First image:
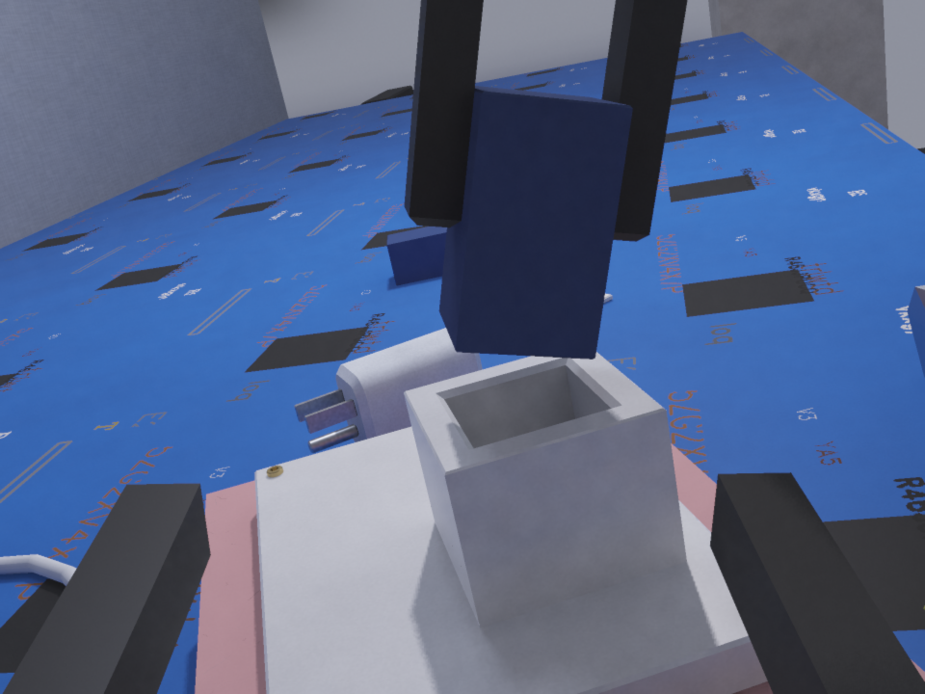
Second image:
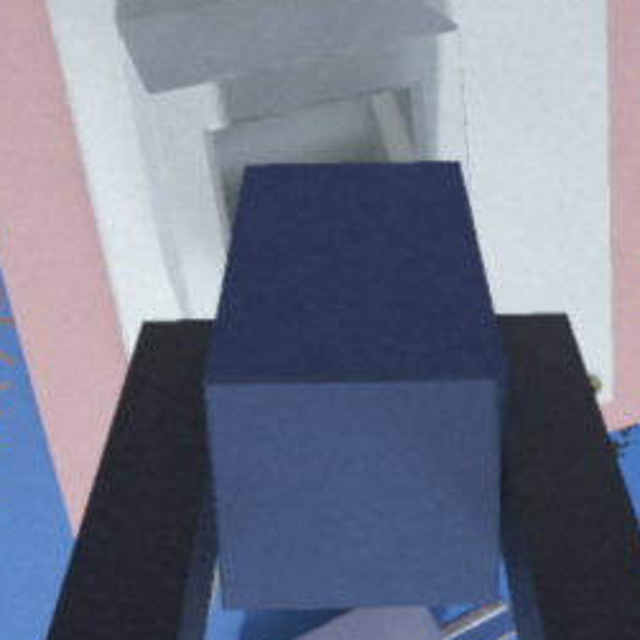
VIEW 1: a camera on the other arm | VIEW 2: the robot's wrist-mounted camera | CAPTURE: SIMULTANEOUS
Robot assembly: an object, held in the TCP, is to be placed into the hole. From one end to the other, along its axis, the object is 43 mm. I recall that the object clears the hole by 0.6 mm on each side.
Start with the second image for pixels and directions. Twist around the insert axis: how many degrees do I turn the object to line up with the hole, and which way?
5°, counterclockwise
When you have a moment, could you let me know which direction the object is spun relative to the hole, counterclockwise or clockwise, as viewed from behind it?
Clockwise
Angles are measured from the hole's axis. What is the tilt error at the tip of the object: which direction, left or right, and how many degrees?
Right, 17°
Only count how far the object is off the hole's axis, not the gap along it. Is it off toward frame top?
No
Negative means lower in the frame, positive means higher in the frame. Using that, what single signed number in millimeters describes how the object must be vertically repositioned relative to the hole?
+1.2 mm
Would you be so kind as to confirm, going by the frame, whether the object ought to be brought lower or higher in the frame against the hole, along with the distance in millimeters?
Higher, 1.2 mm
